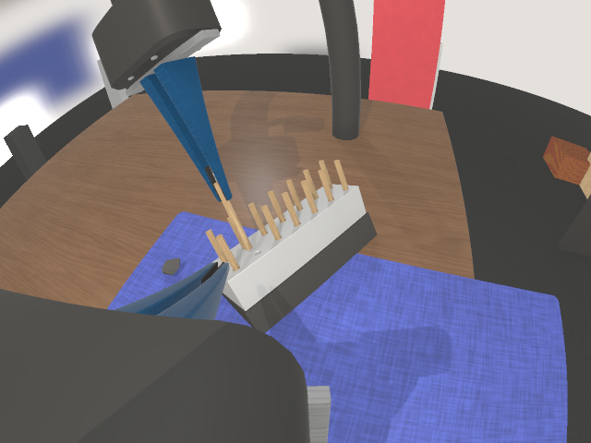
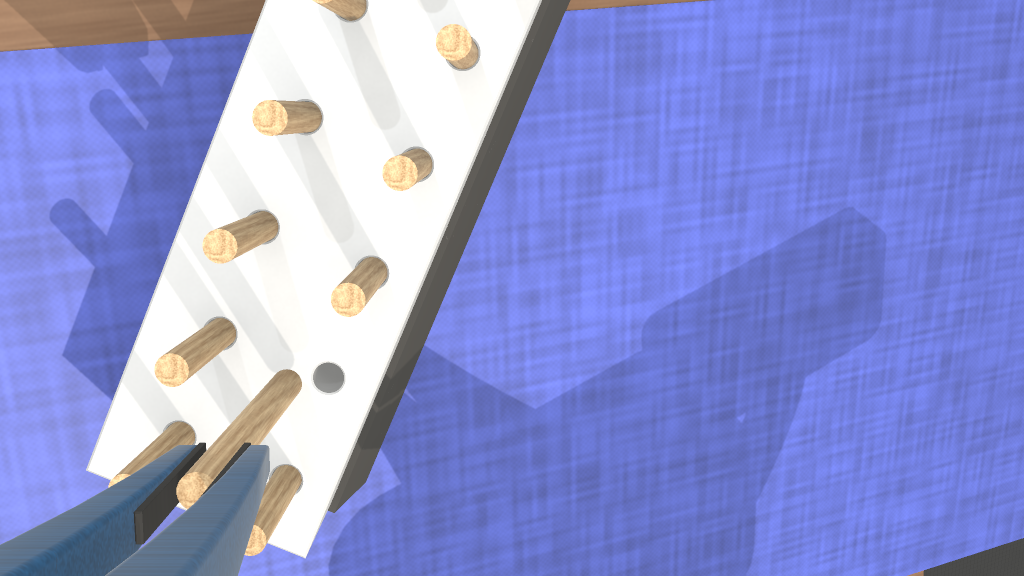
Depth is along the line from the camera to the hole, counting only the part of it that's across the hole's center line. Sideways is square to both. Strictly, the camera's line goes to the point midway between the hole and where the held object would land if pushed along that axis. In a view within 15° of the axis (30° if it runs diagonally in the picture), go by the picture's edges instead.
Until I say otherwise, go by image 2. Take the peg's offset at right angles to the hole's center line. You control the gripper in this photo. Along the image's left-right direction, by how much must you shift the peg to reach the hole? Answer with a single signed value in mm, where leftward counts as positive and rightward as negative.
-7.5 mm
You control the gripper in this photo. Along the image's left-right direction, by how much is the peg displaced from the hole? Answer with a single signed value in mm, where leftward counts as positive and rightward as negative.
+7.5 mm
